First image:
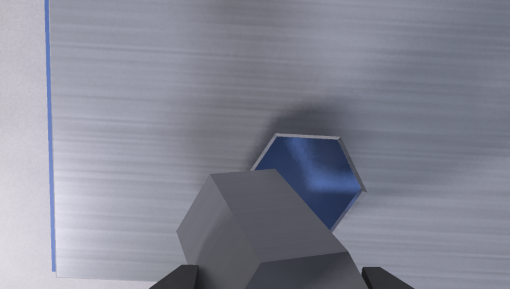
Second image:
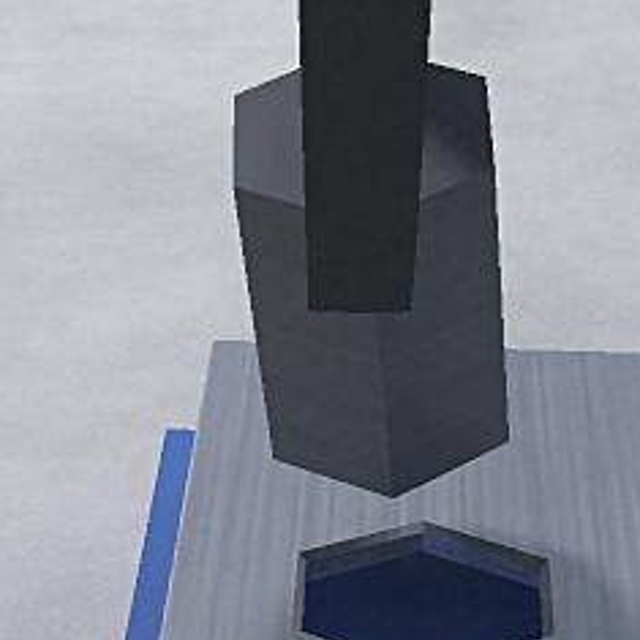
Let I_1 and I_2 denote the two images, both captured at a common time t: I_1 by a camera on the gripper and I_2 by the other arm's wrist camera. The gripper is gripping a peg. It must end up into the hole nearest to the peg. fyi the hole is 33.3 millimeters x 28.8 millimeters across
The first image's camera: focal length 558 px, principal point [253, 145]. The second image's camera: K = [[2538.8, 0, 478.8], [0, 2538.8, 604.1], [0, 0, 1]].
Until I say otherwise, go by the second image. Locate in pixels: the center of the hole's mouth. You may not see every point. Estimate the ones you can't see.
[423, 592]
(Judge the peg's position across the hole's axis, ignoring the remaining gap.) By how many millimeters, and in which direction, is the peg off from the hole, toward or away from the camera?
16.8 mm away from the camera
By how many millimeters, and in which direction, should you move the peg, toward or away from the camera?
16.8 mm toward the camera
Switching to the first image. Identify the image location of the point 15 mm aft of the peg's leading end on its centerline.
[259, 254]
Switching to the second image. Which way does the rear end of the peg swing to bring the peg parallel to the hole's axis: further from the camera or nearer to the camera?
Further
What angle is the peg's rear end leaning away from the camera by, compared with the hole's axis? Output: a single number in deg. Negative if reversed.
-16
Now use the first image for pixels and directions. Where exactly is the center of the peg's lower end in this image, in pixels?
[241, 224]
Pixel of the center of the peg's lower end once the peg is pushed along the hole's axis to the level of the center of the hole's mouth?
[242, 202]
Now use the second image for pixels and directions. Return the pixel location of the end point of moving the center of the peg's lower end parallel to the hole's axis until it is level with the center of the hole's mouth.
[386, 523]
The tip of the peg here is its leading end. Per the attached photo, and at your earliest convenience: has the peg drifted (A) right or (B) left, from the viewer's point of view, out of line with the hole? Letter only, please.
B
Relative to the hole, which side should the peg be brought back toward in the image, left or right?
Right
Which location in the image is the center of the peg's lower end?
[389, 404]
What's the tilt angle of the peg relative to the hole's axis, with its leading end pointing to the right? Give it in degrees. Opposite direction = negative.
+5
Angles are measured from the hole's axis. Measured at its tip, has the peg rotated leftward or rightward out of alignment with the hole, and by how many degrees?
Rightward, 5°
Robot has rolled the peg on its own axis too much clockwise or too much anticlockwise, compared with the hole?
anticlockwise
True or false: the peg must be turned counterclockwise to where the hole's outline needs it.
False
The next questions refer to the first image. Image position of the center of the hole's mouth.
[303, 189]
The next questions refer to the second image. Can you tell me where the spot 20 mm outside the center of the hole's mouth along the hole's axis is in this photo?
[428, 444]
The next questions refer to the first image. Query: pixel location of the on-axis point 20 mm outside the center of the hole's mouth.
[311, 214]
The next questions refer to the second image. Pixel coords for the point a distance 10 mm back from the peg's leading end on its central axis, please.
[382, 342]
